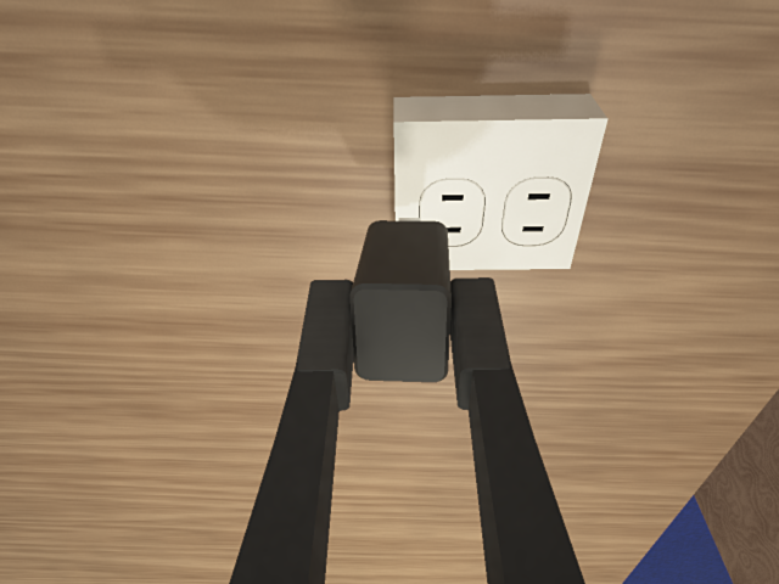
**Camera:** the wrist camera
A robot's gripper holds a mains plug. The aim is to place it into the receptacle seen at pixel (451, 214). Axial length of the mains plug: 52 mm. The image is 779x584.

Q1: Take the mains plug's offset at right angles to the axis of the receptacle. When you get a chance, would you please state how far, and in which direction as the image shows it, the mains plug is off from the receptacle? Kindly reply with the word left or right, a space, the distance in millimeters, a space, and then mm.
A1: left 13.8 mm

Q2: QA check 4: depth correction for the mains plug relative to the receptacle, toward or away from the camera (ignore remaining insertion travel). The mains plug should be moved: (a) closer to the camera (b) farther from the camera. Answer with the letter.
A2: b

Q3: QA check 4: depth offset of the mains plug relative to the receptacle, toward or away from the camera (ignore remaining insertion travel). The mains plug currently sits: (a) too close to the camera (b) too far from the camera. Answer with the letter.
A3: a

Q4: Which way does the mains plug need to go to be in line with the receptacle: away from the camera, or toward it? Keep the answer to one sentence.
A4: It needs to go away from the camera.

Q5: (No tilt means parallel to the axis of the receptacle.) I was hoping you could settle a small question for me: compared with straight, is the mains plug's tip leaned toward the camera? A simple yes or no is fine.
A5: No

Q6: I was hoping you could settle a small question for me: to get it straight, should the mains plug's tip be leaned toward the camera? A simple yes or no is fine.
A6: Yes

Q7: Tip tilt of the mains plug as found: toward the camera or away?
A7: As found, the tip is tilted 12° away from the camera.

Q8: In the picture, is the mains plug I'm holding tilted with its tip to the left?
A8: No

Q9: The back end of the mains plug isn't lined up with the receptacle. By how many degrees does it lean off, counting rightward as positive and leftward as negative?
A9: -2°

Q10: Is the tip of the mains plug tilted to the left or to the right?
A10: The tip is tilted to the right.
